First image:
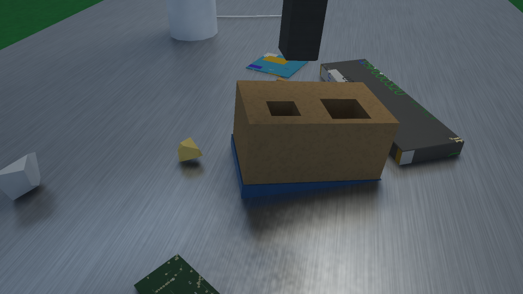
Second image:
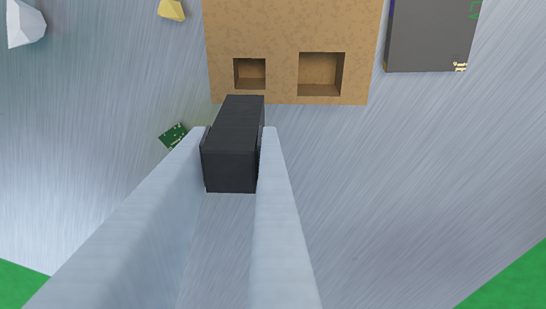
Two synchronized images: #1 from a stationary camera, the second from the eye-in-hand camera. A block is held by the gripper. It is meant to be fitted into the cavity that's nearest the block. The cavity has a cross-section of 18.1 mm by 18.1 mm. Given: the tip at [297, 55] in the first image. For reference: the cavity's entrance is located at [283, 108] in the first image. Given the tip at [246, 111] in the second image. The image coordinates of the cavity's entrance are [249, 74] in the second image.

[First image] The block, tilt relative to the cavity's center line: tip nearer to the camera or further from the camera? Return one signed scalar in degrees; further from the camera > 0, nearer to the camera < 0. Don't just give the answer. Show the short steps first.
Tip at [297, 55]
20 mm back along its center line: [302, 17]
If it were straight, that would be at [303, 17]
The difference has a component of 0.1 px nearer to the camera
At about 0.53 px/mm, that's 0.1 / 0.53 = 0.2 mm
Its rear end leans asin(0.2 / 20) = 1° that way, so its tip points further from the camera
Final answer: 1

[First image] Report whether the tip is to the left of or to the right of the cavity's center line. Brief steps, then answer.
Tip at [297, 55], cavity at [283, 108]
Gap along the axis ≈ 36.6 mm
Pushed straight in, it lands at [287, 114]
Its miss has a component of 5.5 px to the right
Scale that way ≈ 1.67 px/mm
Offset = 5.5 / 1.67 = 3.3 mm
Final answer: Right

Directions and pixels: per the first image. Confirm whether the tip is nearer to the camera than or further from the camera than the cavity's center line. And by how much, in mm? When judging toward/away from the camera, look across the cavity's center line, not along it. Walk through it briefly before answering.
The first image: tip at [297, 55], cavity at [283, 108]
The second image: tip at [246, 111], cavity at [249, 74]
Let g be the gap along the axis, d the offset away from the first image's camera, and s the offset to the right in the first image
s ≈ 3.3 mm
In the first image it looks 29.2 mm out along the axis: 0.88 g + 0.47 d = 29.2
In the second image it looks 17.0 mm out along the axis: 0.29 g - 0.96 d + 0.02 s = 17.0
Solving: g = 36.7 mm, d = -6.6 mm
Final answer: 6.6 mm nearer

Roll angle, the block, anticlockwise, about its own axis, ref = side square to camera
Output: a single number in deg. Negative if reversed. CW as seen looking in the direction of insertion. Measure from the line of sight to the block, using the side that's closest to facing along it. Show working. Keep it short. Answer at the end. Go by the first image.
Across its tip, its midline runs from [283, 55] to [311, 55]
Square to the camera, that would run from [282, 53] to [311, 56]
So it's rolled about 18° anticlockwise
Final answer: 18

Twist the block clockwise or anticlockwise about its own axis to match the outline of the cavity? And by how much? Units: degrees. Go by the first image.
0°
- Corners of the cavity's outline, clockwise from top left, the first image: [265, 101], [293, 101], [301, 115], [271, 115]
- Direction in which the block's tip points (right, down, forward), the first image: [-0.08, 0.82, 0.57]
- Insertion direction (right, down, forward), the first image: [-0.10, 0.82, 0.56]
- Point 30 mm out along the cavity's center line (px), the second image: [244, 92]
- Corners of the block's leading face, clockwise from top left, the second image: [229, 95], [262, 95], [263, 126], [231, 125]
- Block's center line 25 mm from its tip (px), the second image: [239, 135]
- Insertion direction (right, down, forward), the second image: [0.01, -0.51, 0.86]
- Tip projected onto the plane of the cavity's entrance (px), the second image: [252, 86]
